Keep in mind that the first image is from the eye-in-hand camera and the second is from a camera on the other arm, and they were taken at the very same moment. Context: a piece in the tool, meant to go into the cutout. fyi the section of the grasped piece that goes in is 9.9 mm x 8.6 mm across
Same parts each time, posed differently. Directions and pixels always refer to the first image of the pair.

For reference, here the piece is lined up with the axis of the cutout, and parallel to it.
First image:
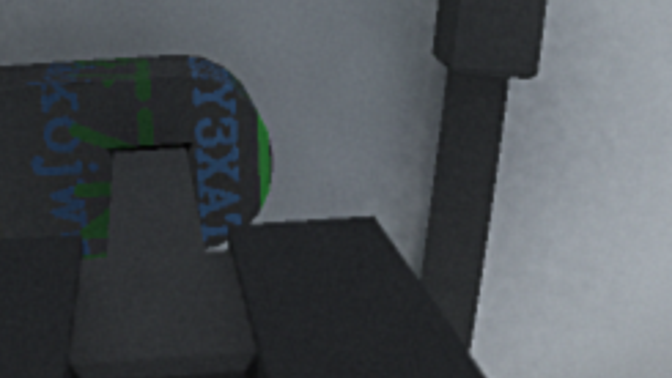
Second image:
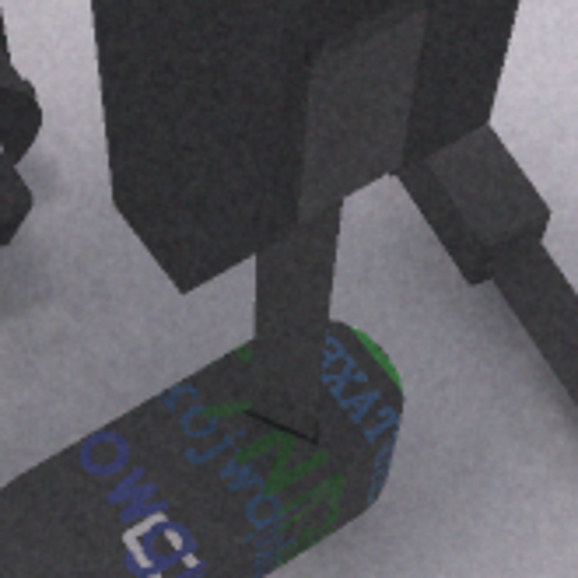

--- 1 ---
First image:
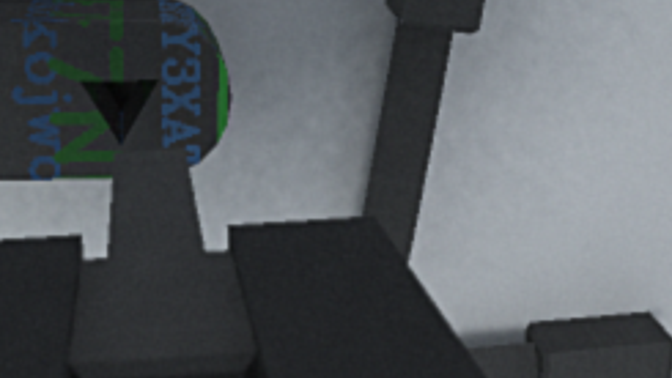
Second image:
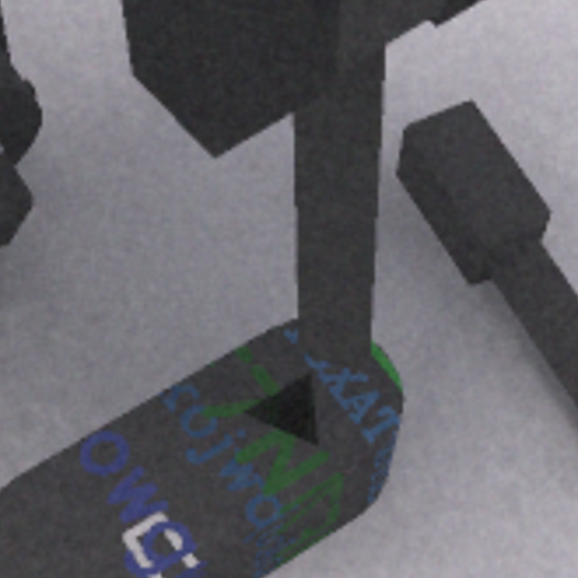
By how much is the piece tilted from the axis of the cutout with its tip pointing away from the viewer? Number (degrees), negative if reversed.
5
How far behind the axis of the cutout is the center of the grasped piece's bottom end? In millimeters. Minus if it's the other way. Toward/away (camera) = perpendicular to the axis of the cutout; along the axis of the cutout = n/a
4
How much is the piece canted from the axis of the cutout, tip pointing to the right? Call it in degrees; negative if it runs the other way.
0
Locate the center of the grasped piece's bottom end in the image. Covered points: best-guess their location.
(150, 170)
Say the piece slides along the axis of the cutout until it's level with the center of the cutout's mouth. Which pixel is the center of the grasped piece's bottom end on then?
(148, 128)

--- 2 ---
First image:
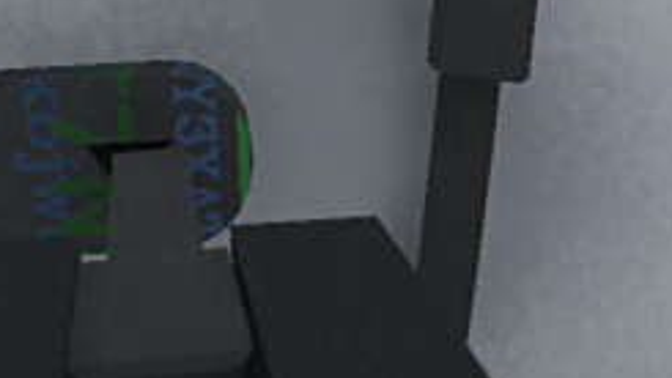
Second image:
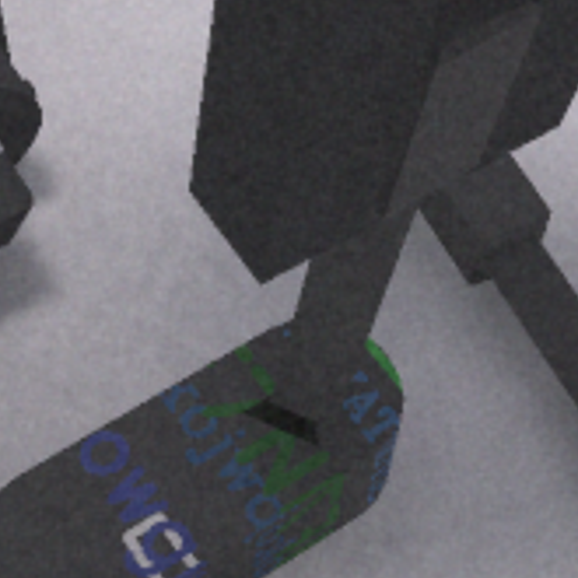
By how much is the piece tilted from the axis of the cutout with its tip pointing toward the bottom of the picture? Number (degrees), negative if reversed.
-3
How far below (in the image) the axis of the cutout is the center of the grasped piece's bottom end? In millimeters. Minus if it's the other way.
0
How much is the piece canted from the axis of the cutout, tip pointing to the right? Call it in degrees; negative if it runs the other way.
-4
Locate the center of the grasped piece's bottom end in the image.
(150, 170)
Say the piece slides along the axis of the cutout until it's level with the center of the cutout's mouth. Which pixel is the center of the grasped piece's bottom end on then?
(151, 169)

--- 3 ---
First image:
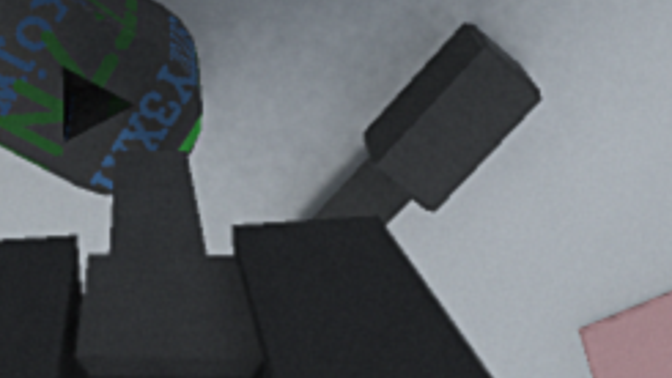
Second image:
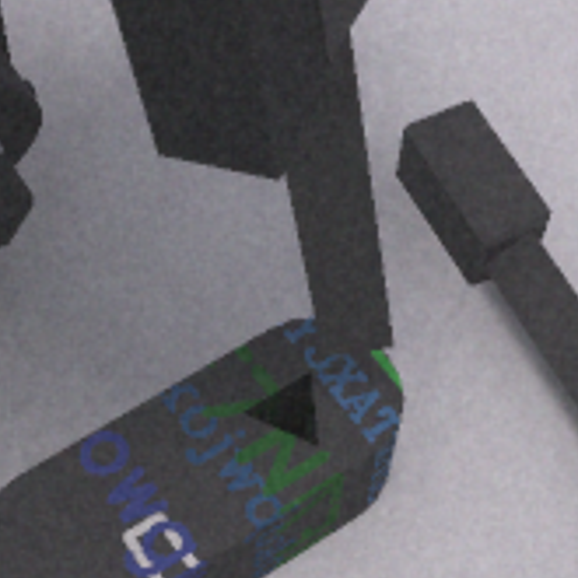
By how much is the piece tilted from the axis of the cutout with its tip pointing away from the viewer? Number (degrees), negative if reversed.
12
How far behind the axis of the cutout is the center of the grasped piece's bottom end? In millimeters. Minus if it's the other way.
5
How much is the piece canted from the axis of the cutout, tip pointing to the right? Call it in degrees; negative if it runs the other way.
0
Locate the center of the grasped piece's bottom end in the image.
(150, 170)
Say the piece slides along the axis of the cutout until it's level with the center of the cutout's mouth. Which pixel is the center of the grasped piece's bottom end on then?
(151, 139)

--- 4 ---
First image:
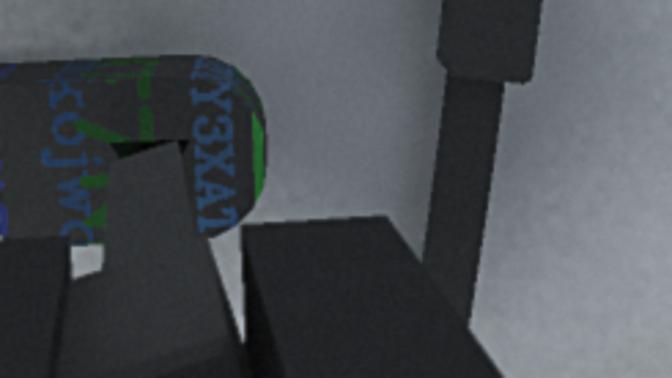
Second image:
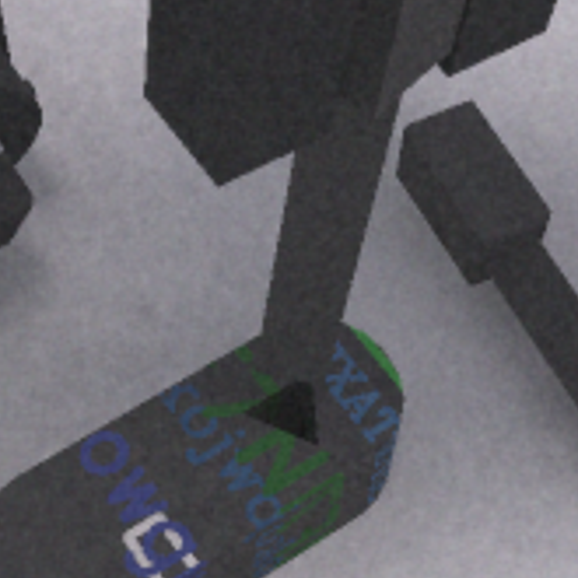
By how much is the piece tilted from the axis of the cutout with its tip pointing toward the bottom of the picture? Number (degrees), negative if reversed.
1
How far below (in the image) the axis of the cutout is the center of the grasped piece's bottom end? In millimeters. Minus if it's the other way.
-2
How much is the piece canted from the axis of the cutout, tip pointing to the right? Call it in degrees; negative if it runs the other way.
-6
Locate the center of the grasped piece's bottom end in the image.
(150, 170)
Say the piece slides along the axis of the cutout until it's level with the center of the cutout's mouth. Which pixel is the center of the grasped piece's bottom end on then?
(156, 152)
